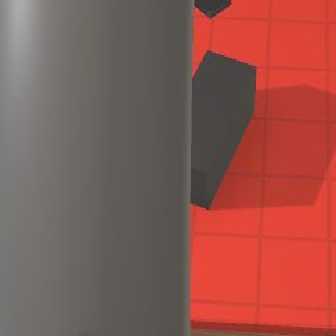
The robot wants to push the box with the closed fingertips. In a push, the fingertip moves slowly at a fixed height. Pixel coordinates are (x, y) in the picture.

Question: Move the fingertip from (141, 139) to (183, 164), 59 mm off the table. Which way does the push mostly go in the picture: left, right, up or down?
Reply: right

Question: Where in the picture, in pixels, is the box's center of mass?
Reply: (207, 130)

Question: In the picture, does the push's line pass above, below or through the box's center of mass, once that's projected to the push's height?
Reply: Below it

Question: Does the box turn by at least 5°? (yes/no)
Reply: yes
